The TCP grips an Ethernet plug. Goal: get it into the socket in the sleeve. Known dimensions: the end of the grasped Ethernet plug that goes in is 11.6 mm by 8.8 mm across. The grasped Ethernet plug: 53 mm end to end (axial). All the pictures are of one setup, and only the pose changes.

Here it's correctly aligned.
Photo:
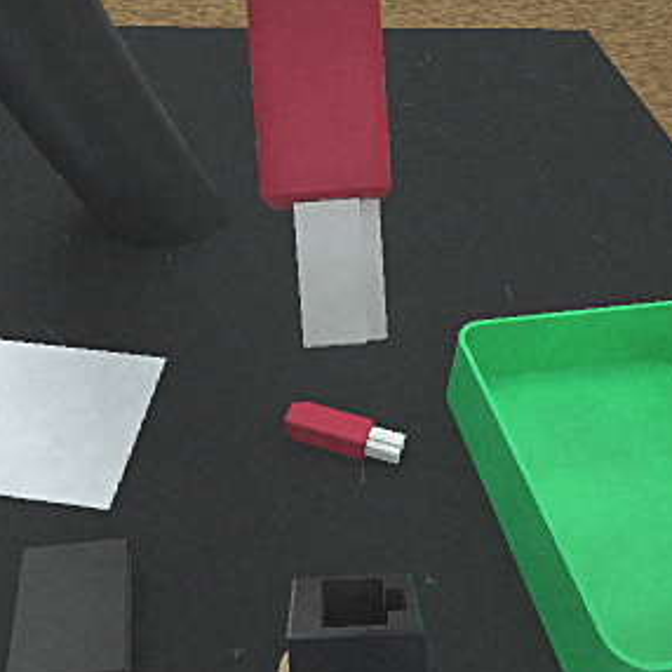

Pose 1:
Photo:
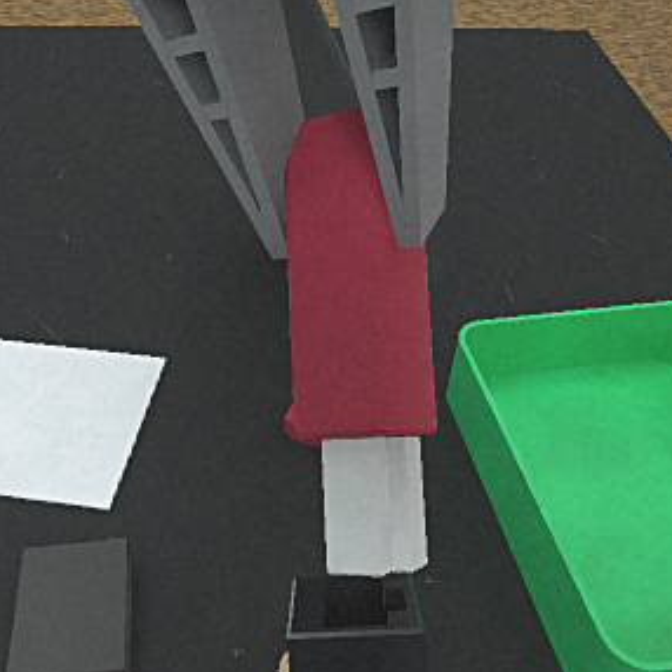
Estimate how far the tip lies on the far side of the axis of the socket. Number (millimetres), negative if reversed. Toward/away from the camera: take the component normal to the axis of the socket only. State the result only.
2.0

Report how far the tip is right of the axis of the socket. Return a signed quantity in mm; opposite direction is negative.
2.7
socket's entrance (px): (353, 601)
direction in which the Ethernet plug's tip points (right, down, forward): [0.04, 0.99, -0.14]

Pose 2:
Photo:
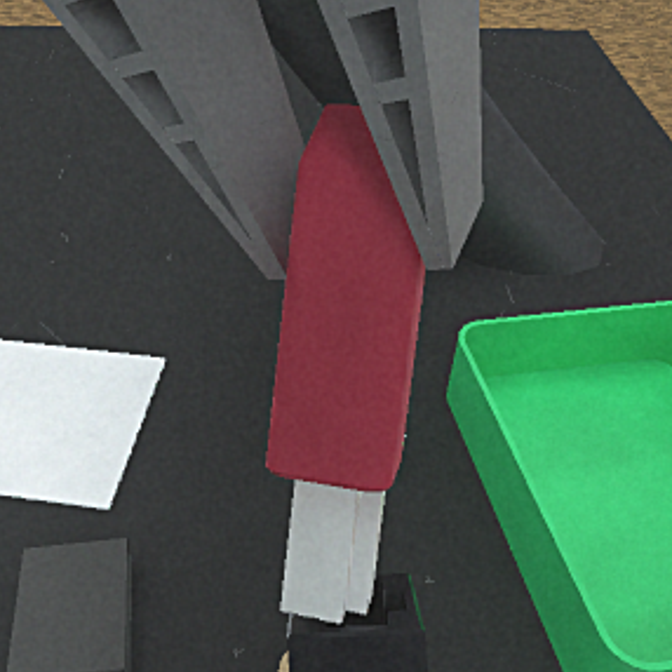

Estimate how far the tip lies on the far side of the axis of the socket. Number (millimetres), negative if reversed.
-0.8

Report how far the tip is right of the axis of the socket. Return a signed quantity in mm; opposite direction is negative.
-3.6
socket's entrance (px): (353, 601)
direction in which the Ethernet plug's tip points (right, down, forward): [-0.11, 0.99, 0.11]

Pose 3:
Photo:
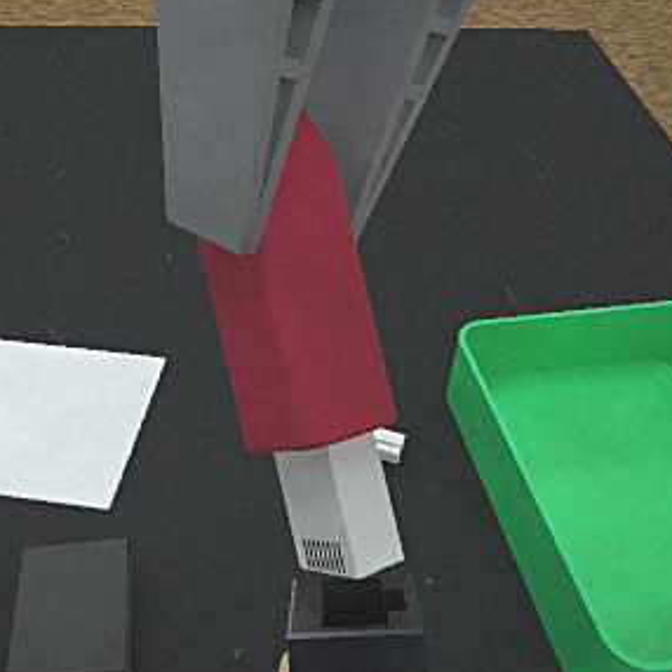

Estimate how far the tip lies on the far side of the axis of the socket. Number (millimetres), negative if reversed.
2.0
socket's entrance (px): (353, 601)
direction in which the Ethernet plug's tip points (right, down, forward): [0.23, 0.97, -0.03]

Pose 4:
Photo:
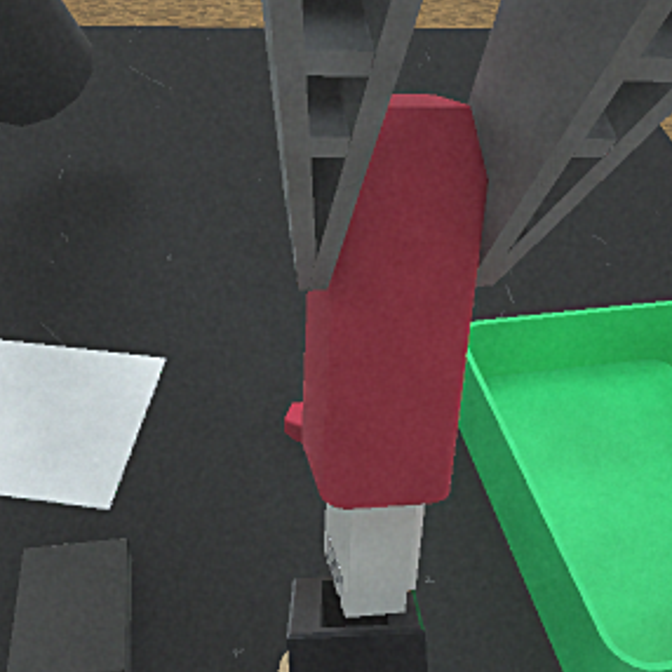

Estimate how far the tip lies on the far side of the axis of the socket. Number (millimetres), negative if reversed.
0.9

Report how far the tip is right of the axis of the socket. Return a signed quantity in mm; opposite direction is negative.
1.2
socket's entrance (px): (353, 601)
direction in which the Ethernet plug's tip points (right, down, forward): [-0.03, 0.93, 0.38]

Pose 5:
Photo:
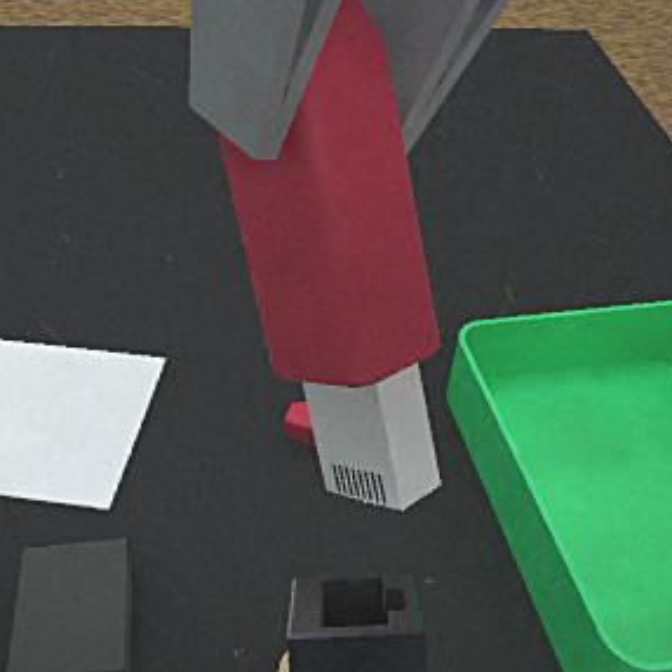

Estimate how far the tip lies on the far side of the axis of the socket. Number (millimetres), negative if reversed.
1.2

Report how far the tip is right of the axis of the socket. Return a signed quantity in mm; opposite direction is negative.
4.1
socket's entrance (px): (353, 601)
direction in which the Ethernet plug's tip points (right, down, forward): [0.22, 0.95, 0.21]

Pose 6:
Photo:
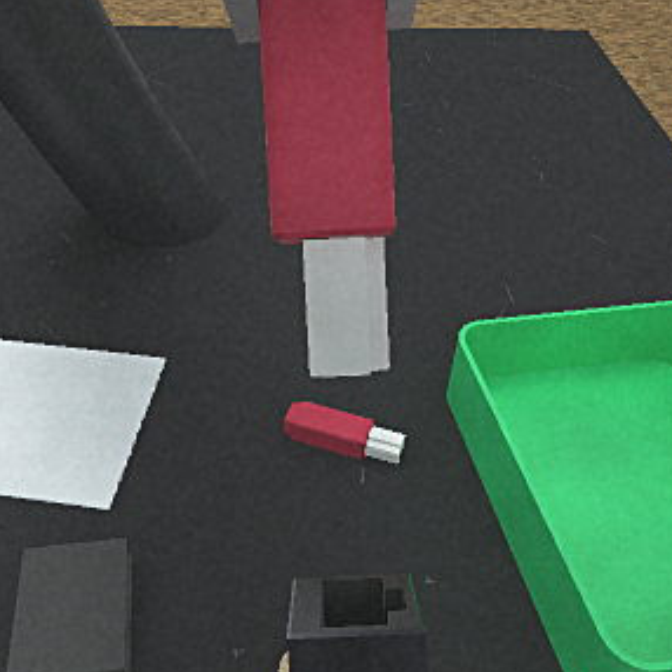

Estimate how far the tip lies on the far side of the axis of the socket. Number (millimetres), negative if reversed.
3.4

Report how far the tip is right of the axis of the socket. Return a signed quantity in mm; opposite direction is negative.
0.3
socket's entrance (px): (353, 601)
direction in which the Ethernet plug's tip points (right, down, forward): [0.06, 1.00, 0.07]

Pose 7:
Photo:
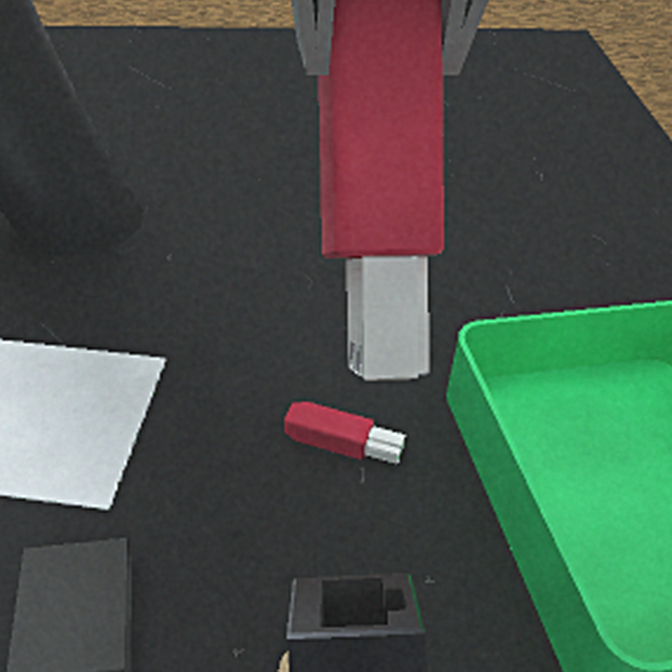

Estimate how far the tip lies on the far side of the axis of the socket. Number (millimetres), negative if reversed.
14.1

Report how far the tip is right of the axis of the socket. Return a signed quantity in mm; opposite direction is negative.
5.2
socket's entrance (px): (353, 601)
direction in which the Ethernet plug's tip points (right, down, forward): [0.02, 1.00, 0.07]
